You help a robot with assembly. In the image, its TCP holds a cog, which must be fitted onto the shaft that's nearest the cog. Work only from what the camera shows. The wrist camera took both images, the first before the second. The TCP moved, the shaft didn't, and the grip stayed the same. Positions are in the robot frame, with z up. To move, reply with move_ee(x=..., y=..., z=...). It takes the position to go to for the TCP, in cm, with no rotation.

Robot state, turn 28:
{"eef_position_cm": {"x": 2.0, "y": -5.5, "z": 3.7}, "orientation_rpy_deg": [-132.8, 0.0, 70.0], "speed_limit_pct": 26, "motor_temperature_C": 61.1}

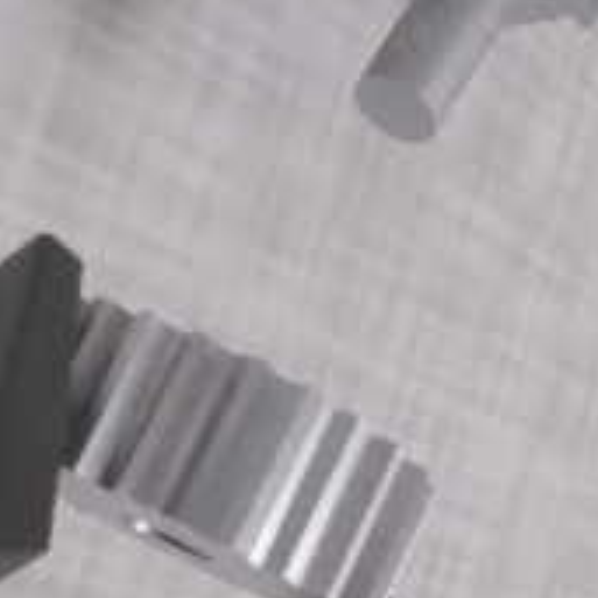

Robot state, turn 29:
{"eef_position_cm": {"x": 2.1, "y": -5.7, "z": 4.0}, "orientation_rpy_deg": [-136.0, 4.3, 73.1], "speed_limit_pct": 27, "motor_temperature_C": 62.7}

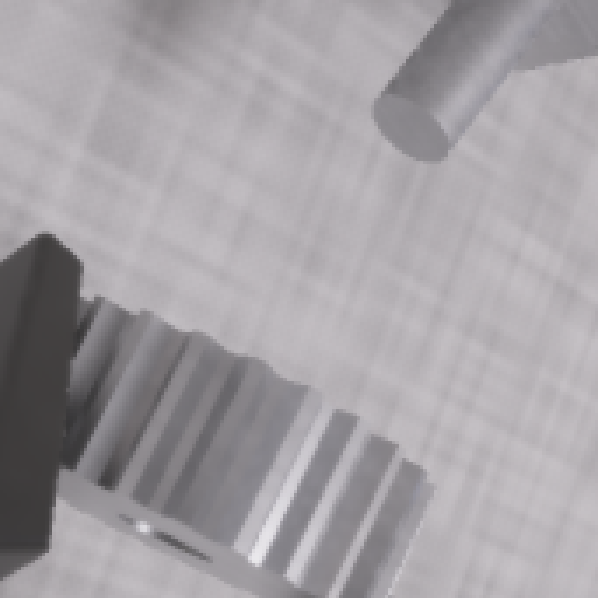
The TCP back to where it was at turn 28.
move_ee(x=2.0, y=-5.5, z=3.7)

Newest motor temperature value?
62.7 C
